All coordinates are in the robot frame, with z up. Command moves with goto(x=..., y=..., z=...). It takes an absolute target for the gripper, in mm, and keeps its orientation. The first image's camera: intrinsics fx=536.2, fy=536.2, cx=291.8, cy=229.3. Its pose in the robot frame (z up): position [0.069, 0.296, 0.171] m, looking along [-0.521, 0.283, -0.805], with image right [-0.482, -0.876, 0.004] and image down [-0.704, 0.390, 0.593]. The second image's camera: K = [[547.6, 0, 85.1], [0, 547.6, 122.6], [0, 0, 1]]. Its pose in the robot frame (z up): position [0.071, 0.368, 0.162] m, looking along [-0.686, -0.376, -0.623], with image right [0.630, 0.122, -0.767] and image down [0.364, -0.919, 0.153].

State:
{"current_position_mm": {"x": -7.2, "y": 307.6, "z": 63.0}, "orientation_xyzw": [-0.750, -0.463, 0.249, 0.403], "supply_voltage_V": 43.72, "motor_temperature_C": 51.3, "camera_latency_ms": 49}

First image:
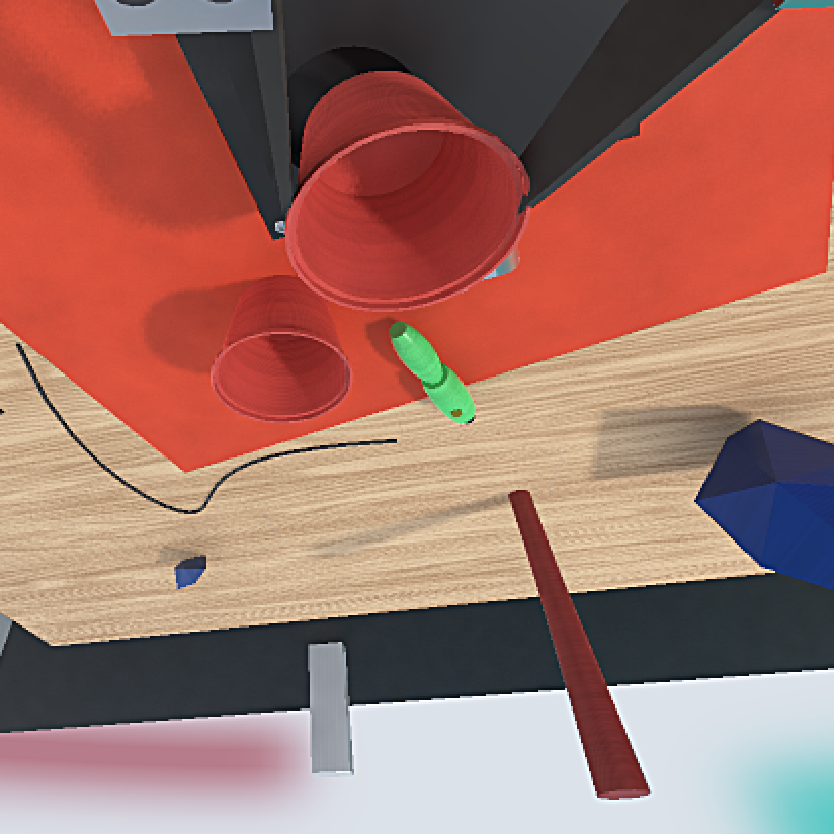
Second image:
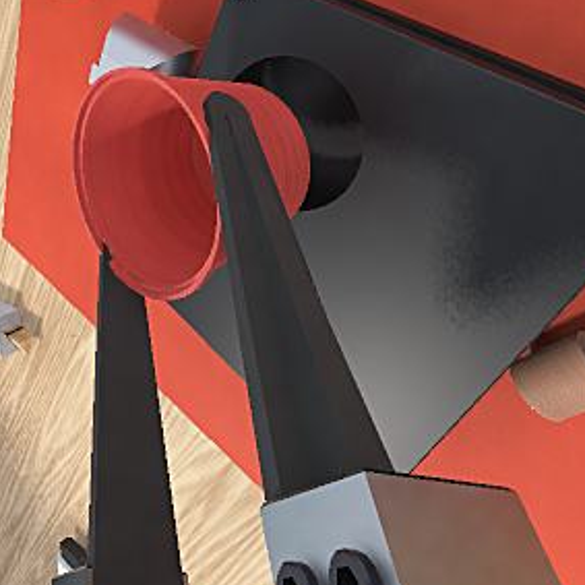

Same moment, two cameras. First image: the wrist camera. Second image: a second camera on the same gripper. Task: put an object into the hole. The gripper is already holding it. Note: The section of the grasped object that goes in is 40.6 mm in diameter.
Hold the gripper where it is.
goto(x=-7.2, y=307.6, z=63.0)
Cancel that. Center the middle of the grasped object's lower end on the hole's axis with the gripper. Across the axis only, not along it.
goto(x=-4.5, y=313.1, z=63.0)
